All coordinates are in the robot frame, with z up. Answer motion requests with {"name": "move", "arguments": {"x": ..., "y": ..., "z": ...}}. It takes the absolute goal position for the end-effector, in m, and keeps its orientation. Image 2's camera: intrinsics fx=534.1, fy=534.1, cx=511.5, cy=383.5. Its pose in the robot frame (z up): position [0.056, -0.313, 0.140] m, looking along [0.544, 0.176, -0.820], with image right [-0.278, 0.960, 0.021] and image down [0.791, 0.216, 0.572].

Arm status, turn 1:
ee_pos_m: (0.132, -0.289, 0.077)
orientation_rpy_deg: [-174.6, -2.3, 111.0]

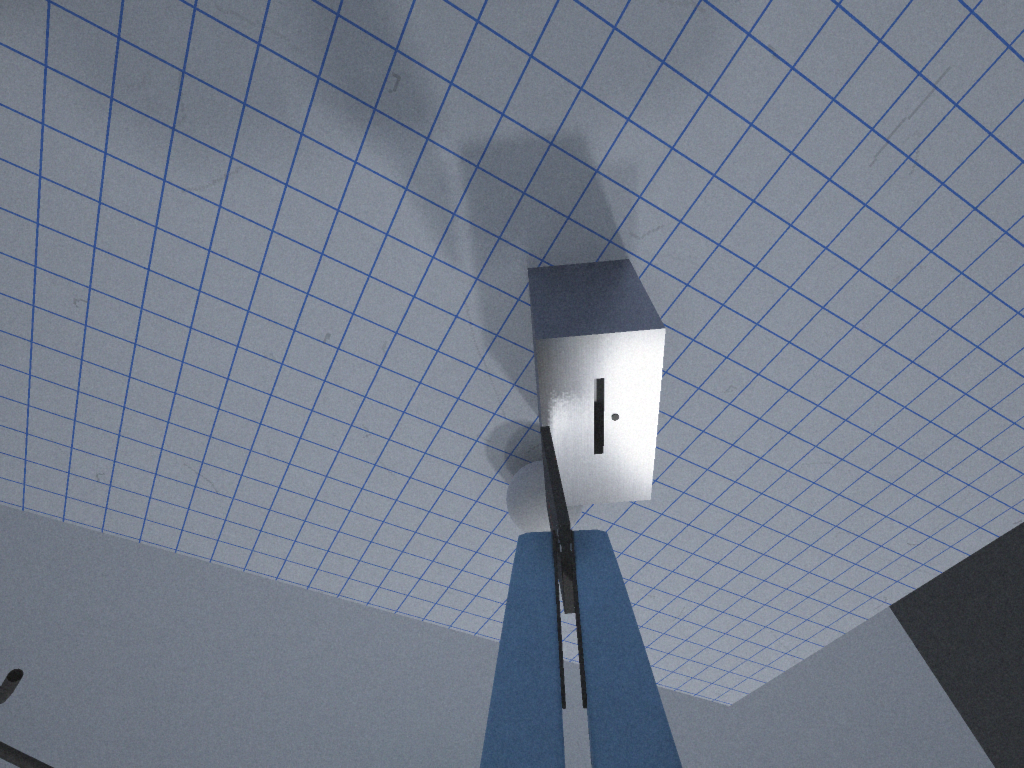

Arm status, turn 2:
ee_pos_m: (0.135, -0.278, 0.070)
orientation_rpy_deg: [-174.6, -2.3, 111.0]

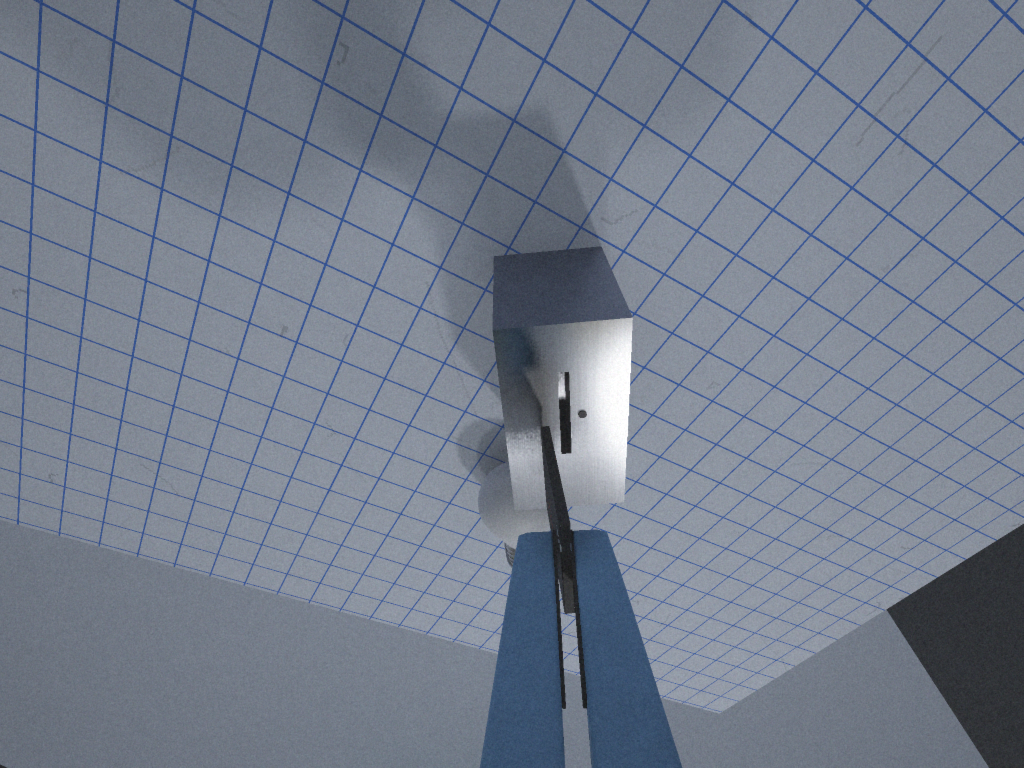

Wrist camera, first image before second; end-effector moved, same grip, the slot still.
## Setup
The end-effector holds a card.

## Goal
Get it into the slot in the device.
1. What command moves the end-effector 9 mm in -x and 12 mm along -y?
{"name": "move", "arguments": {"x": 0.126, "y": -0.290, "z": 0.070}}
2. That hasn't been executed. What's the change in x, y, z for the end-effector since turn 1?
(0.003, 0.011, -0.007)
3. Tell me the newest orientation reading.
[-174.6, -2.3, 111.0]
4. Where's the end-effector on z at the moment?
0.070 m
